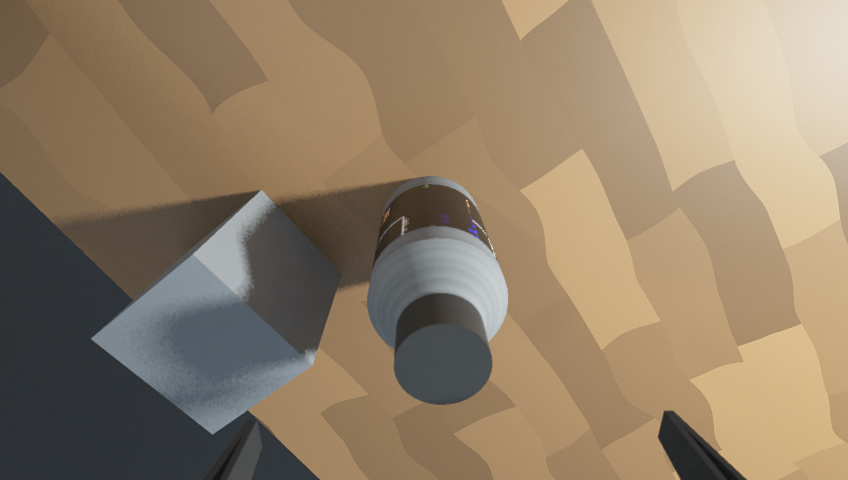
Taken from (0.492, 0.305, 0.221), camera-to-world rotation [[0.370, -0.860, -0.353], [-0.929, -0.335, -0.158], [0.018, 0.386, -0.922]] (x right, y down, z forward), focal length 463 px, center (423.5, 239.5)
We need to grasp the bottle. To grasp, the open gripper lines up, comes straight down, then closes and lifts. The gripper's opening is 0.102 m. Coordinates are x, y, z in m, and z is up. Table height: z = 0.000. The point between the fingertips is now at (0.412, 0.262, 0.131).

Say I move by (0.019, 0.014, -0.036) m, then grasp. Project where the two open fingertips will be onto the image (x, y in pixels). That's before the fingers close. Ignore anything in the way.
(267, 286) and (599, 280)

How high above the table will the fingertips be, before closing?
0.095 m

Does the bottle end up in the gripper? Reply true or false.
false

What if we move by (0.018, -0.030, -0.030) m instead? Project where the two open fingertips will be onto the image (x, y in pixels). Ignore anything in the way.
(400, 344) and (728, 338)

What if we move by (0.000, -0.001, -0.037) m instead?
(297, 346) and (608, 339)

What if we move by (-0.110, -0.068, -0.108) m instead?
(387, 456) and (564, 452)

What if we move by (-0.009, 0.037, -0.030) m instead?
(165, 347) and (496, 340)

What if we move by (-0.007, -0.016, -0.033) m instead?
(333, 385) and (642, 378)

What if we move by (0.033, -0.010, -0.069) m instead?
(367, 231) and (642, 226)
